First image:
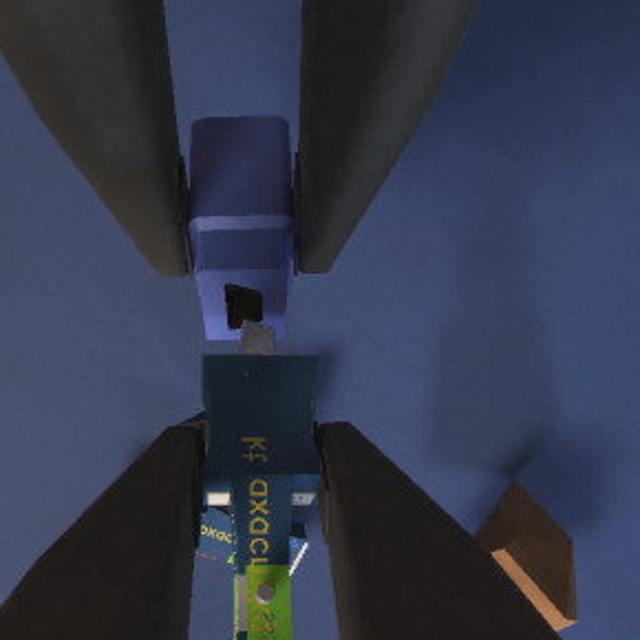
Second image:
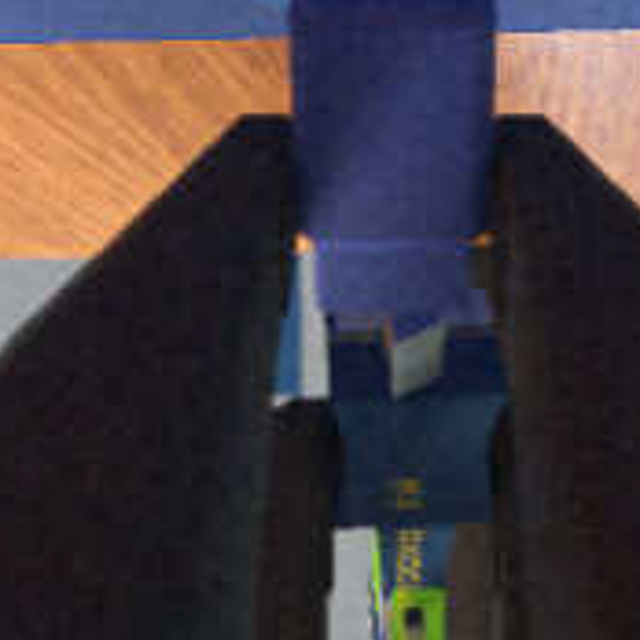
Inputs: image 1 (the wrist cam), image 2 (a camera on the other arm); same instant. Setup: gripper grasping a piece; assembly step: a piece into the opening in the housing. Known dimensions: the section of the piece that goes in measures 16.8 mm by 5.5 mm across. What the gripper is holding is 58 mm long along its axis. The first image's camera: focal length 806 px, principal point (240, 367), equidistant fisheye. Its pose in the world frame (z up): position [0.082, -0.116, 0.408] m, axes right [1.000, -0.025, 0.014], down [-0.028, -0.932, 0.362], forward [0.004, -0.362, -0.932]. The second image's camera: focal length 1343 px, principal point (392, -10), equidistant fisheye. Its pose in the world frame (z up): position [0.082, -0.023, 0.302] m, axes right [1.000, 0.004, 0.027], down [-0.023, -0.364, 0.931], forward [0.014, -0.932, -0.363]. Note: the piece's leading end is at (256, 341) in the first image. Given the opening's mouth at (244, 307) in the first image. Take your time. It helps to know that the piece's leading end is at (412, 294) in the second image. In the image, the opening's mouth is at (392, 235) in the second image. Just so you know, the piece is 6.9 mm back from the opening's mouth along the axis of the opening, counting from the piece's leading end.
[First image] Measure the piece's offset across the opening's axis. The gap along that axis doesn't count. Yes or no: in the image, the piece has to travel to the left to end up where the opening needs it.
Yes
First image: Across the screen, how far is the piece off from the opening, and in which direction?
2.0 mm to the right
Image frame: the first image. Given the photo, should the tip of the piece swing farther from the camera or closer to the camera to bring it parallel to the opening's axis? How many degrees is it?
0°
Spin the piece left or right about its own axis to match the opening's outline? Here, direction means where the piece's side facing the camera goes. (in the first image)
left
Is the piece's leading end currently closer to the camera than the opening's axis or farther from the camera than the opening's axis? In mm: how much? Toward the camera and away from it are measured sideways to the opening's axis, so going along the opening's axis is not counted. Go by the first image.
0.9 mm closer
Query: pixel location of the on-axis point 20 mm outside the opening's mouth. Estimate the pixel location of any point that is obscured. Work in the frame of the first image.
(245, 418)
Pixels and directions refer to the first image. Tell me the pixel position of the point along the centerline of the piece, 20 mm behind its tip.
(258, 457)
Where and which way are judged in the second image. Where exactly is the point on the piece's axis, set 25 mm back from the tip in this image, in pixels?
(409, 467)
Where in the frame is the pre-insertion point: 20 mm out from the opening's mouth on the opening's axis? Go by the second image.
(392, 383)
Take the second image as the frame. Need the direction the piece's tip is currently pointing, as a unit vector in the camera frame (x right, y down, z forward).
[0.00, -0.92, -0.40]
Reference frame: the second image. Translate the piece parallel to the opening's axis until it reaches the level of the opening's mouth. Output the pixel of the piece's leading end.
(412, 240)
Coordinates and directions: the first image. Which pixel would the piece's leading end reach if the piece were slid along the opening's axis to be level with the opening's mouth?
(255, 304)
